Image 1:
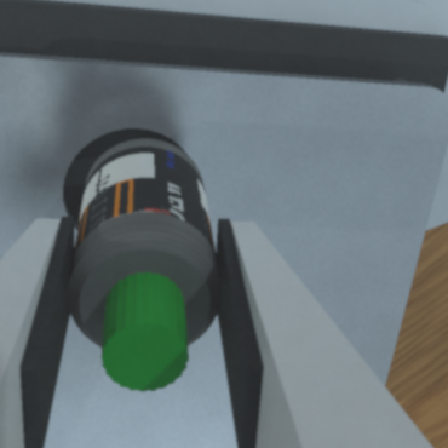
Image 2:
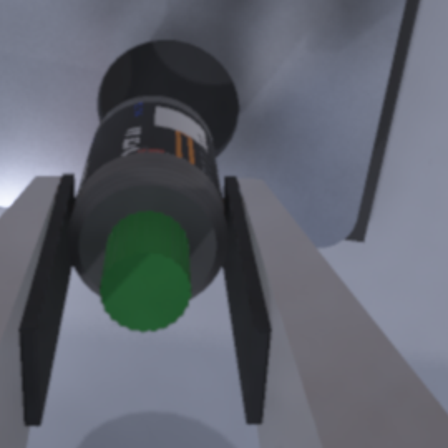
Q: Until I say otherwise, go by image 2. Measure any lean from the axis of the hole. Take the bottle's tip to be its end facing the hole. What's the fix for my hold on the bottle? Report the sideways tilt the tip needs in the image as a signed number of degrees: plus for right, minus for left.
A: 5°
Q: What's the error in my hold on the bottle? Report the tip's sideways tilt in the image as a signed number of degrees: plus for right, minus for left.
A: -5°
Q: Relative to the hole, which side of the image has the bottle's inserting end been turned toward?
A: Left
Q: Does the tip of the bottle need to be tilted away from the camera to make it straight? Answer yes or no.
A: no
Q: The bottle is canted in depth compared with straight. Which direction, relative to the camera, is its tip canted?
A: Away from the camera
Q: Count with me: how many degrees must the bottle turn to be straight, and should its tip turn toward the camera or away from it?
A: 4 degrees, toward the camera.
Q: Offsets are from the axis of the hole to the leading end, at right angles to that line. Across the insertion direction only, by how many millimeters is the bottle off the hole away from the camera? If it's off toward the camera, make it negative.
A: +5.6 mm
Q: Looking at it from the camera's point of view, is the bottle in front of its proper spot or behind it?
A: behind
